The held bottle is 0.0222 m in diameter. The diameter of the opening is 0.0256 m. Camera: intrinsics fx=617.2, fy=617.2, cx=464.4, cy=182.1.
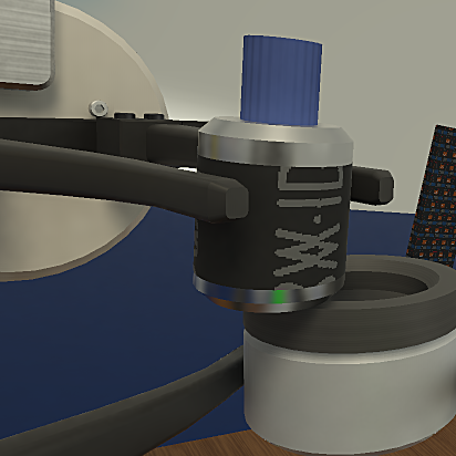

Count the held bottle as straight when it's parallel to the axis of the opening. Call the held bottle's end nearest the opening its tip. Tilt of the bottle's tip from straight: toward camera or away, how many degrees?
Away, 2.7°
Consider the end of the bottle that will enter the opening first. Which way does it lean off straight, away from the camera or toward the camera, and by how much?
Away from the camera, 2.7°
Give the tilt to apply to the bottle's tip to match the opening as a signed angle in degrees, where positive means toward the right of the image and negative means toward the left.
+3.2°
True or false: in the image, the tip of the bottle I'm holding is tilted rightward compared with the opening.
False
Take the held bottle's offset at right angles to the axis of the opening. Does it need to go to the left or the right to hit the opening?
right
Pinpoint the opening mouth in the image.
(356, 277)
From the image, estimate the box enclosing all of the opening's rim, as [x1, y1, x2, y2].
[282, 261, 428, 297]
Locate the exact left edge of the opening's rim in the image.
(281, 279)
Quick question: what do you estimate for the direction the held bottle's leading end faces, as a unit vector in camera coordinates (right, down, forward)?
[-0.09, 0.99, 0.13]
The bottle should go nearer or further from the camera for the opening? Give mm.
Further, 11 mm.
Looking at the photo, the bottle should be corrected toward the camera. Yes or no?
No
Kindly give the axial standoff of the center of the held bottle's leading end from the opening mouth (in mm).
1 mm
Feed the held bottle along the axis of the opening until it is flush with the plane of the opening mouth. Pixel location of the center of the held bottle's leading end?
(270, 297)
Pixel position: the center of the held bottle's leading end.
(270, 292)
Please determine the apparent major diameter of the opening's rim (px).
146 px
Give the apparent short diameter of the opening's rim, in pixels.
36 px
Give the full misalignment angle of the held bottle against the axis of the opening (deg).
4.2 degrees
